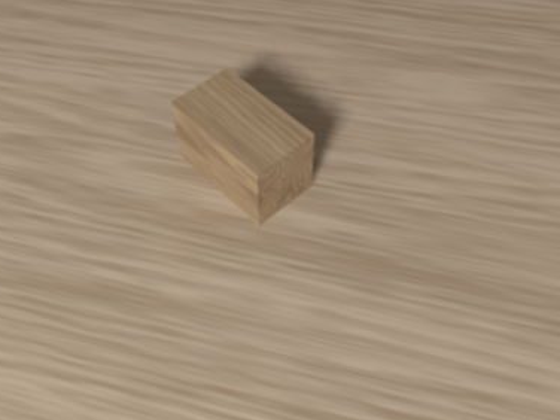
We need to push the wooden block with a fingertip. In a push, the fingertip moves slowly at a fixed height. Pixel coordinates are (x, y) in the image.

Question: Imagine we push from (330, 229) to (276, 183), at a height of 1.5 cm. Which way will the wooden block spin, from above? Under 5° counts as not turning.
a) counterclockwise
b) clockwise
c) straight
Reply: c
